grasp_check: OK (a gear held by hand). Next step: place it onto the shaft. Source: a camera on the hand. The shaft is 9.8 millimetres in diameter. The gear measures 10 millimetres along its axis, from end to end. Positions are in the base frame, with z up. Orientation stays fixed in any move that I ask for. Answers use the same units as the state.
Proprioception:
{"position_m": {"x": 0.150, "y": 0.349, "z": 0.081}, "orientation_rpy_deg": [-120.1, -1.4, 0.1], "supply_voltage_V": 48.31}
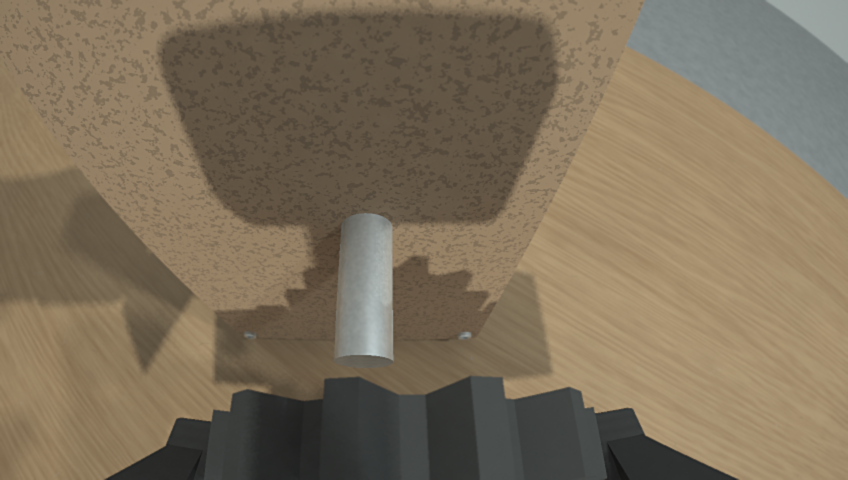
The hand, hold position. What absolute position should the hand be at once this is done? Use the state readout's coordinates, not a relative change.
{"x": 0.150, "y": 0.349, "z": 0.081}
